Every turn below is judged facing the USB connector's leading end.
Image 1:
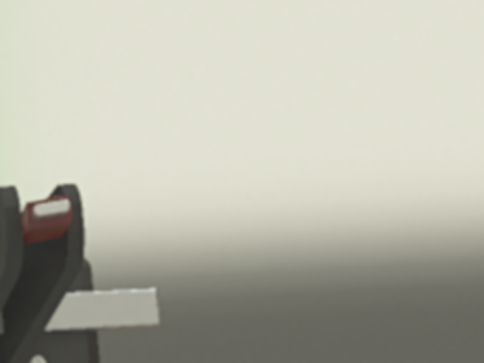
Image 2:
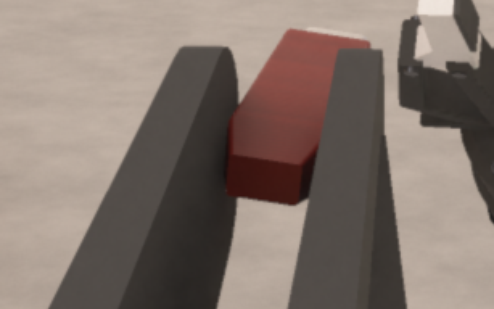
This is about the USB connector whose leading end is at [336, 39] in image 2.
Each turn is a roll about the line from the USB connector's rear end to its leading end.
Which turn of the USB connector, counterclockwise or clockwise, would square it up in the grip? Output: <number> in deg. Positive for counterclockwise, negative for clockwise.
-7
